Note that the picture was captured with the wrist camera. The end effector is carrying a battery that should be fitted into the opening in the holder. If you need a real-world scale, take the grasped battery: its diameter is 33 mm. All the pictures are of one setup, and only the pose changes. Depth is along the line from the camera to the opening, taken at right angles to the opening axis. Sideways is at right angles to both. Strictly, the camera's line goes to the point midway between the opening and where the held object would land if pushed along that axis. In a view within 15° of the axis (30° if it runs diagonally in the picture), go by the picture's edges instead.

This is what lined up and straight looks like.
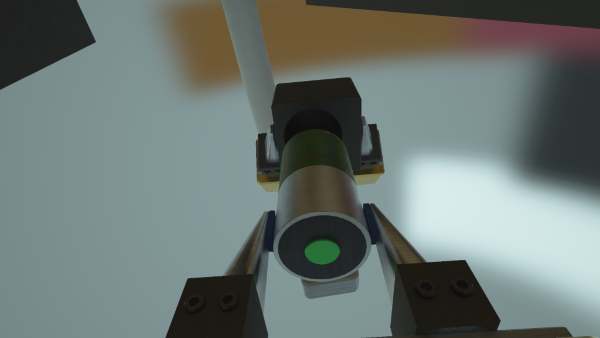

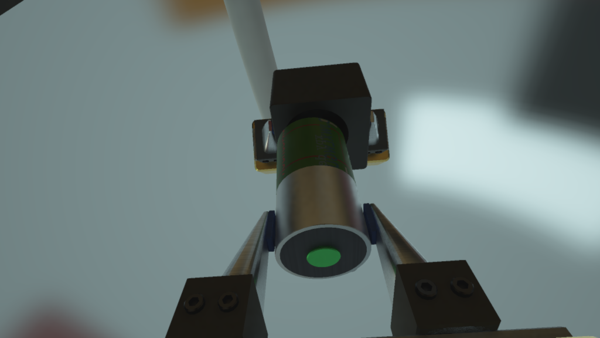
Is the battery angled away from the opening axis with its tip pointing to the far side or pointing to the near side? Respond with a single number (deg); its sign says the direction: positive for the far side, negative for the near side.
1

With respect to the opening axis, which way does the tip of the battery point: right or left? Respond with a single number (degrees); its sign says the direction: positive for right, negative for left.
-2

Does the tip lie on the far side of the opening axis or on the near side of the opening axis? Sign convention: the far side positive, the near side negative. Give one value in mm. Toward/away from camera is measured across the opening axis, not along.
-2.9

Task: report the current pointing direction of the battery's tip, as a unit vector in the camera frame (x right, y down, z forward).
[-0.05, -0.66, 0.75]

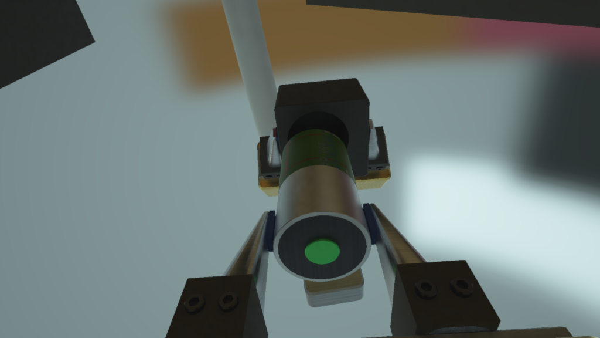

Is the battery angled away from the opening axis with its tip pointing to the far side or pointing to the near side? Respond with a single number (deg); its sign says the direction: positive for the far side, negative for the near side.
0

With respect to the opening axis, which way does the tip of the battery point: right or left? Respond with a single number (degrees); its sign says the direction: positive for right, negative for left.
0

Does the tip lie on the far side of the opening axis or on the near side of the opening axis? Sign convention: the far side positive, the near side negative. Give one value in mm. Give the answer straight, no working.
1.7

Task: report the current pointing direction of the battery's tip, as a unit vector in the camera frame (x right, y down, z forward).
[-0.01, -0.52, 0.85]

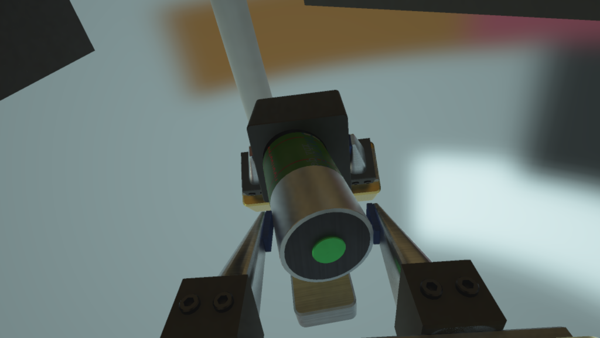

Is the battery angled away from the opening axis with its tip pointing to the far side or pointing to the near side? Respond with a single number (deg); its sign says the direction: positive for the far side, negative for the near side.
2

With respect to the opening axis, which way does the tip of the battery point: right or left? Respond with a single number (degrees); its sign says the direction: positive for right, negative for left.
-11

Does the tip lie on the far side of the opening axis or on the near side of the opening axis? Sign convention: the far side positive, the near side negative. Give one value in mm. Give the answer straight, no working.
0.0

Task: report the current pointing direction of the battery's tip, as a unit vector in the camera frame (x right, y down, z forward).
[-0.20, -0.49, 0.85]

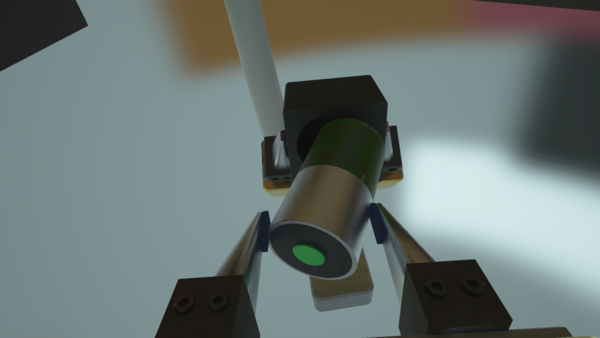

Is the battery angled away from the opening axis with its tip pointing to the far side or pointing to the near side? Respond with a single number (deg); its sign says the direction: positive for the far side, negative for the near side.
-3

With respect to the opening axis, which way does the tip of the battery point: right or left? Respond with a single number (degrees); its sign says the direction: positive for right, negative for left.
22

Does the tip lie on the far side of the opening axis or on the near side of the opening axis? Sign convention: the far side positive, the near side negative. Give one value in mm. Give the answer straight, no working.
-0.2

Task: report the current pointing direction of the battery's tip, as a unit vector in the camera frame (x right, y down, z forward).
[0.34, -0.64, 0.69]

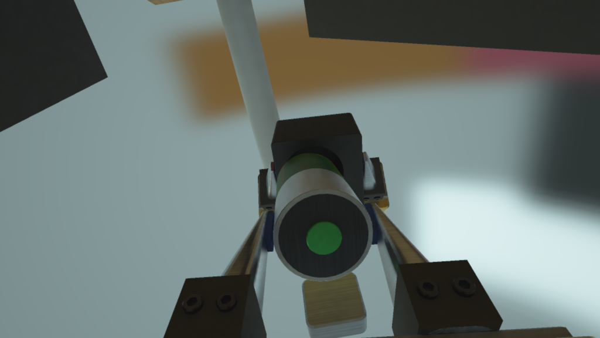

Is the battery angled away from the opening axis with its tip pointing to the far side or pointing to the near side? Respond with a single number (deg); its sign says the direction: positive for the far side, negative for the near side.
13

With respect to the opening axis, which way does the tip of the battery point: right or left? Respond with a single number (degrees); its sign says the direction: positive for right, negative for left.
-4

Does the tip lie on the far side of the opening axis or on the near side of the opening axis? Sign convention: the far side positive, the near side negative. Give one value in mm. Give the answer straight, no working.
-1.9

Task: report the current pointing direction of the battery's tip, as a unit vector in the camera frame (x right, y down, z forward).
[-0.06, -0.23, 0.97]

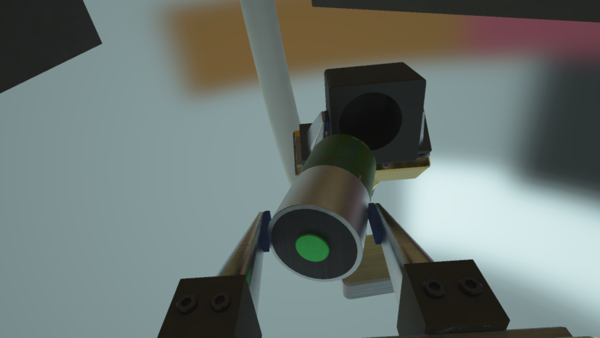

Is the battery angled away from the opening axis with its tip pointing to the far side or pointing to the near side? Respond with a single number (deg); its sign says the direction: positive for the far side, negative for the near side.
9

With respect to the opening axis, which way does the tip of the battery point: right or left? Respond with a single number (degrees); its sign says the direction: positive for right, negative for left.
14

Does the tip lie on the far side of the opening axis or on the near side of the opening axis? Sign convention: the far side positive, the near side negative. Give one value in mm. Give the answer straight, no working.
6.5

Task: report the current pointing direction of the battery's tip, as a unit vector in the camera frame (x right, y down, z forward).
[0.27, -0.45, 0.85]

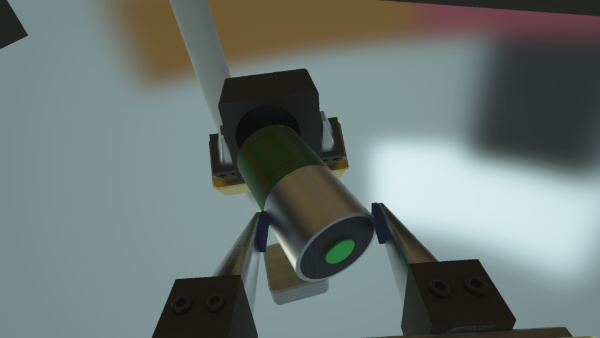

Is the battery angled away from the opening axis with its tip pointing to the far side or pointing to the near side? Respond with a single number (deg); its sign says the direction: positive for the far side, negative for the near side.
-6

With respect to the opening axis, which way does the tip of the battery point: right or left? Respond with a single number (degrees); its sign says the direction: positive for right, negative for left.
-20

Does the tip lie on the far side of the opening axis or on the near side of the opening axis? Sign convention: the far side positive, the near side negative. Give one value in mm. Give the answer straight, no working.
2.1

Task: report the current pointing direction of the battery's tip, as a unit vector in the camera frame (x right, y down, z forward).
[-0.46, -0.56, 0.69]
